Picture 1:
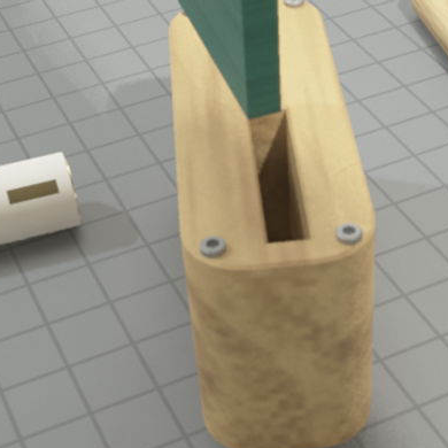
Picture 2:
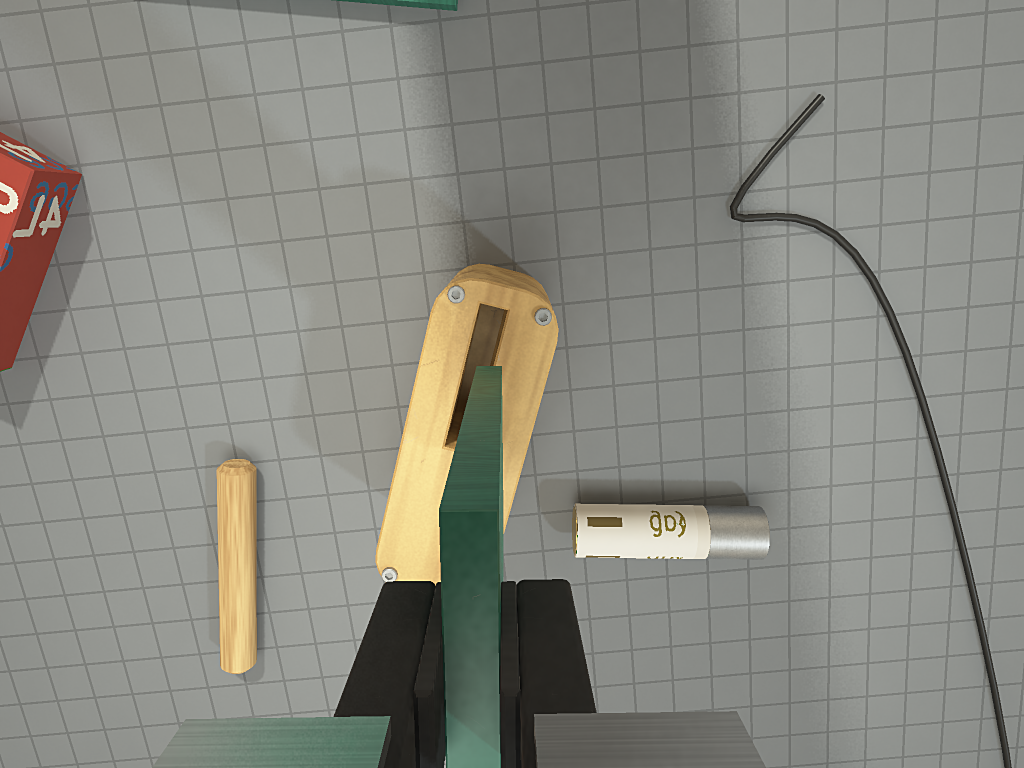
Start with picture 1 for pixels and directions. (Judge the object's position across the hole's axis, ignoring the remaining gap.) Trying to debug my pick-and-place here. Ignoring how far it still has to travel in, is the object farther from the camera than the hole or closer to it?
Farther

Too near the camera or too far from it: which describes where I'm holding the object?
Too far from it.

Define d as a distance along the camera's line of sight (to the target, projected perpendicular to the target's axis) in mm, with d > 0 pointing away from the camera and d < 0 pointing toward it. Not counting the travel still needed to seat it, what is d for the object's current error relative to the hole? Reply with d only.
10

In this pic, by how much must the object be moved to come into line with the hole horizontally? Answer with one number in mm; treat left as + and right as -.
-8 mm

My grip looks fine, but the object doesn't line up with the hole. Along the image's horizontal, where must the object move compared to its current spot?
To the right of it.

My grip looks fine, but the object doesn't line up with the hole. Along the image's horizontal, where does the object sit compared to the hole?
To the left of it.

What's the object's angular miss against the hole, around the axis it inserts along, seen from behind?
15 degrees counterclockwise

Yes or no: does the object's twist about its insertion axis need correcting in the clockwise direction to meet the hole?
Yes

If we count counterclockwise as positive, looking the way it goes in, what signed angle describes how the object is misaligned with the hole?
15°

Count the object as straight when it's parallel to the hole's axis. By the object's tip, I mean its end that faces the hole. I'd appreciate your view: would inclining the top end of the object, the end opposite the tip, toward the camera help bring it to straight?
No
